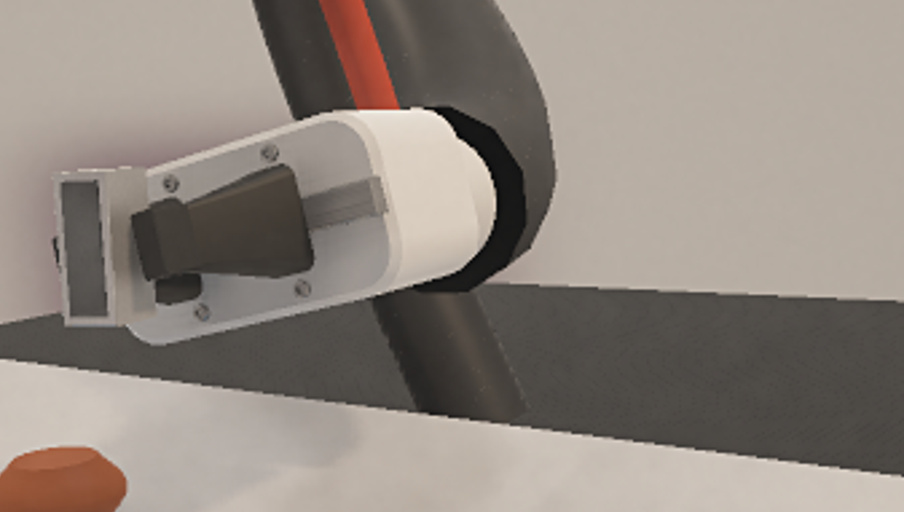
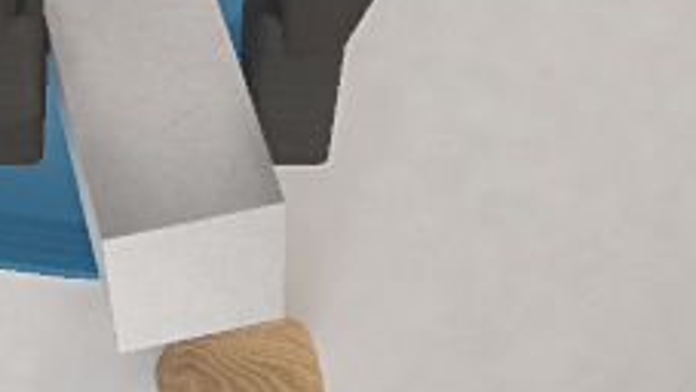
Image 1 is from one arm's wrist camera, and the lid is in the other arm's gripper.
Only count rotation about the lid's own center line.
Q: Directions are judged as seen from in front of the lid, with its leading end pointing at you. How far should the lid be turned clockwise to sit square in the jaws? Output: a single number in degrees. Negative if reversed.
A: -12
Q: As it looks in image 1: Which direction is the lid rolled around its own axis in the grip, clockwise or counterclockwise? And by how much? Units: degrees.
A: Clockwise, 12°
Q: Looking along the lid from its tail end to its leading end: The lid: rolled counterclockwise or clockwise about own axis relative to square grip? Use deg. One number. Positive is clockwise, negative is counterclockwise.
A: -12
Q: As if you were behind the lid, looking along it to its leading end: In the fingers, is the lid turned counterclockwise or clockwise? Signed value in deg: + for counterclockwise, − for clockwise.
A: 12
